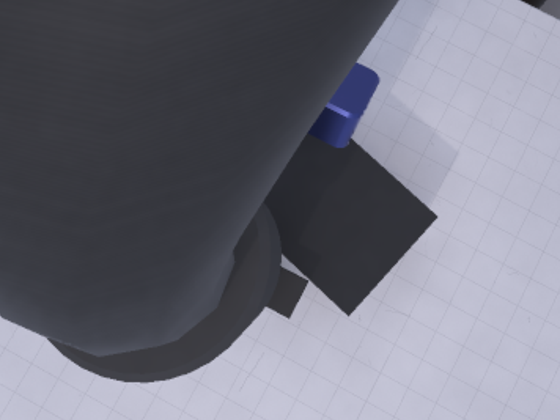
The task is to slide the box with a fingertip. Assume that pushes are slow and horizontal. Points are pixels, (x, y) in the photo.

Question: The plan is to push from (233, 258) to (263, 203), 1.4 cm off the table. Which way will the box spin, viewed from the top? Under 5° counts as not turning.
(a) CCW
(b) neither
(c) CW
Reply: c
